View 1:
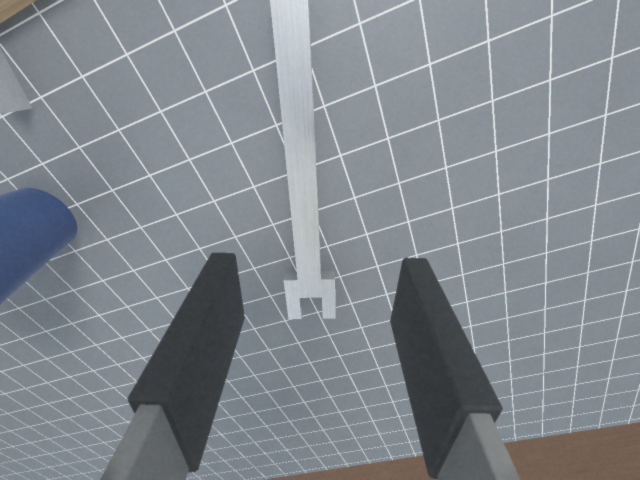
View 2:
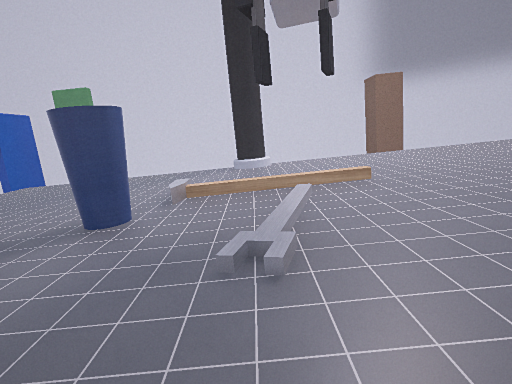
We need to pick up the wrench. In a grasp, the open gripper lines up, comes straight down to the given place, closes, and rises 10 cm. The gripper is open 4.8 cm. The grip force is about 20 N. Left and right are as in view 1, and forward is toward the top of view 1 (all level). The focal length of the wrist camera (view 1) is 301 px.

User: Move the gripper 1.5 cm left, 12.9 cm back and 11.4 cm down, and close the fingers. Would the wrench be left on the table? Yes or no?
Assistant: Yes

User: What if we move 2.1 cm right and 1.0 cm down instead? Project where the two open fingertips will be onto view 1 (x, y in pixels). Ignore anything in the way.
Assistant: (310, 268) and (451, 272)

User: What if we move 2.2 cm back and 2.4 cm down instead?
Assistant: (262, 290) and (376, 293)
